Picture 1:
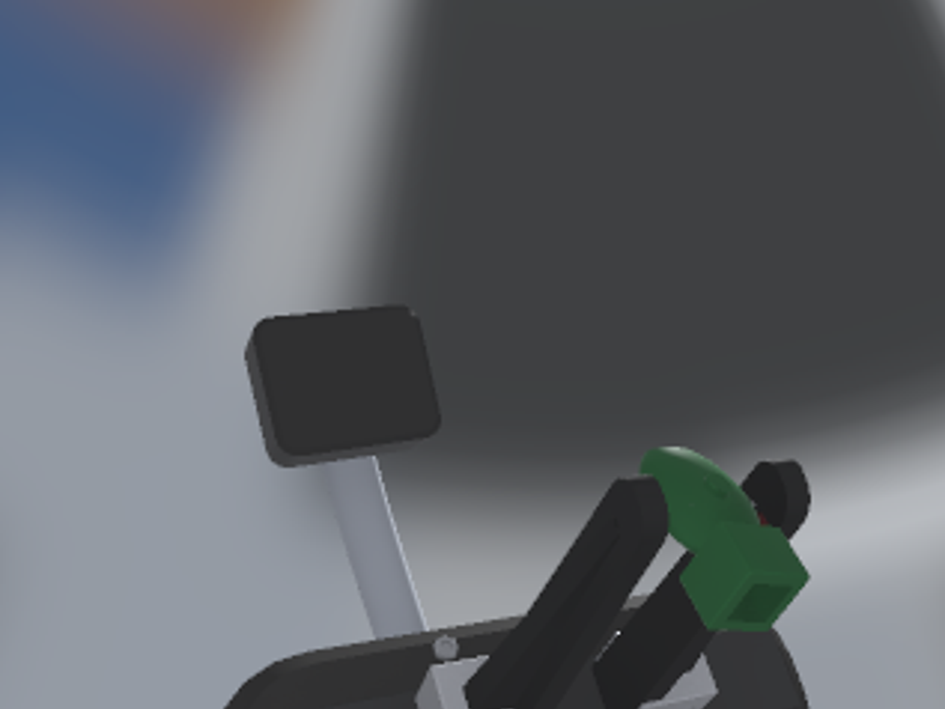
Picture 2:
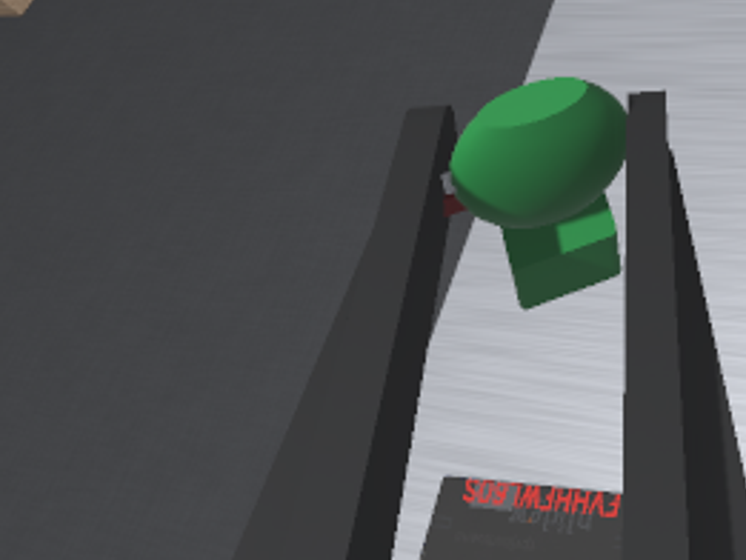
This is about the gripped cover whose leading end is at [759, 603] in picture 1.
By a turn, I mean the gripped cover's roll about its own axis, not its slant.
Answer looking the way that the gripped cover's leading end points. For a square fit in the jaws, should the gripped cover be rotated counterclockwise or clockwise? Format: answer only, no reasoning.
clockwise
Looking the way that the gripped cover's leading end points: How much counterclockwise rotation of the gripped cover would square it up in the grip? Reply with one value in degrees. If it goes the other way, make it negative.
-17
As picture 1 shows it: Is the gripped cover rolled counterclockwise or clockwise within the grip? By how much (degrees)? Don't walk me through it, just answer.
17° clockwise
